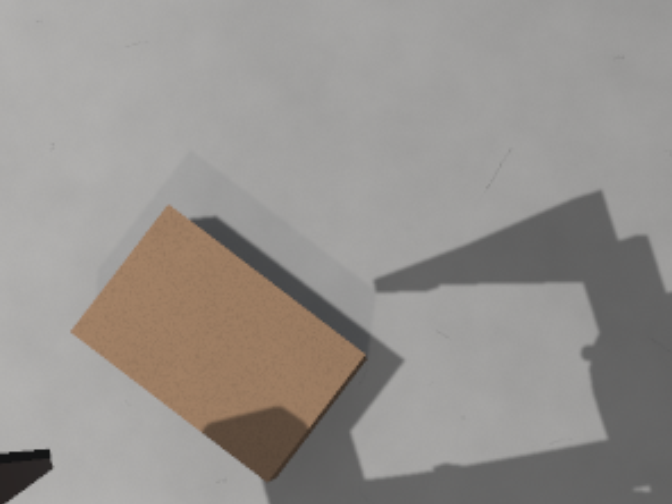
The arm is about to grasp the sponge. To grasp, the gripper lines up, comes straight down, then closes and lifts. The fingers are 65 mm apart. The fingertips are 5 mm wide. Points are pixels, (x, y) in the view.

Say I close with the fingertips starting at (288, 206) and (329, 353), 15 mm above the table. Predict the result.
A finger hits the sponge on the way in.
